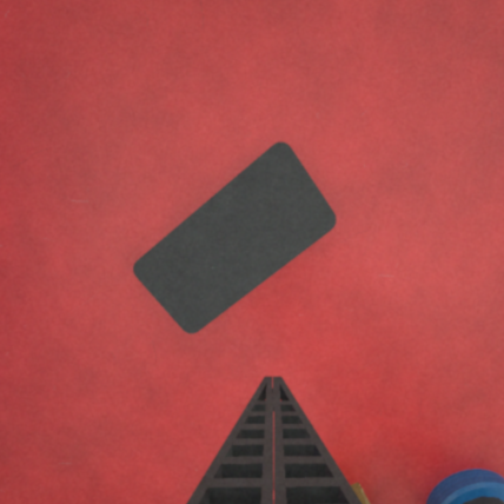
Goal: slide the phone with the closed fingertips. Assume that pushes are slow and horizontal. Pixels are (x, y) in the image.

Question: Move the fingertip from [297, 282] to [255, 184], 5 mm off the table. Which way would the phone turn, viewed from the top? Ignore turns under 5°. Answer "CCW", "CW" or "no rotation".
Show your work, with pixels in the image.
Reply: In the image, it goes mostly up.
The center of mass is at [233, 245].
The push's line passes right of the center of mass.
Pushing up, right of the center of mass, turns it counterclockwise.
Answer: CCW
